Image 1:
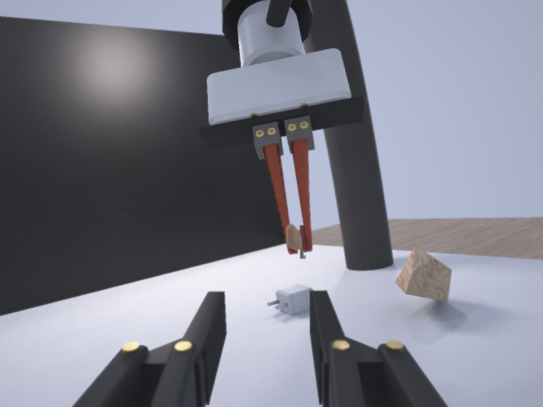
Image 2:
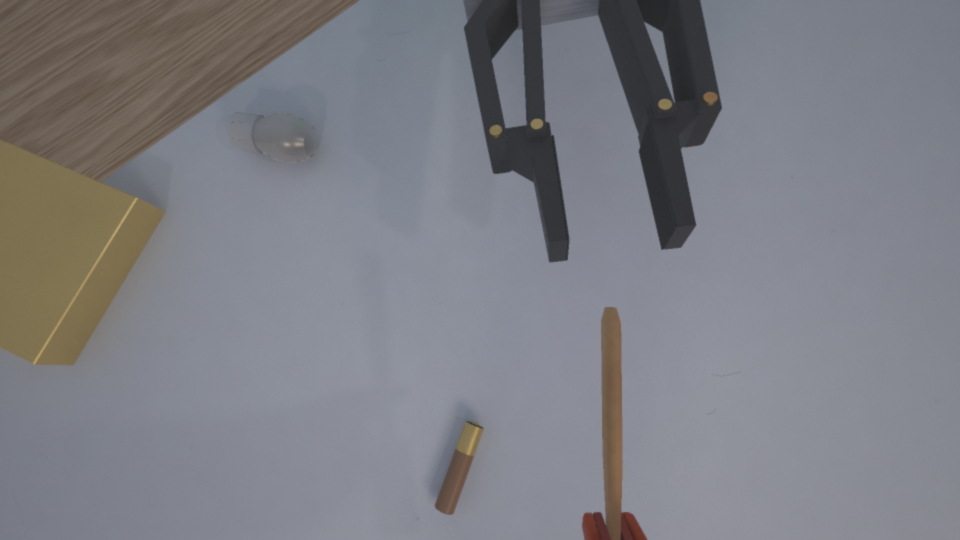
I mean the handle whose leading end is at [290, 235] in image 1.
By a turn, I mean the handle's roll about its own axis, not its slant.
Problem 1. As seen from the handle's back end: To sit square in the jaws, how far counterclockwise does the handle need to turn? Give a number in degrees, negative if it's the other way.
-8
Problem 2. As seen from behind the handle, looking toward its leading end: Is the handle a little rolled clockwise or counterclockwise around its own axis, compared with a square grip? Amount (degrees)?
Counterclockwise, 8°
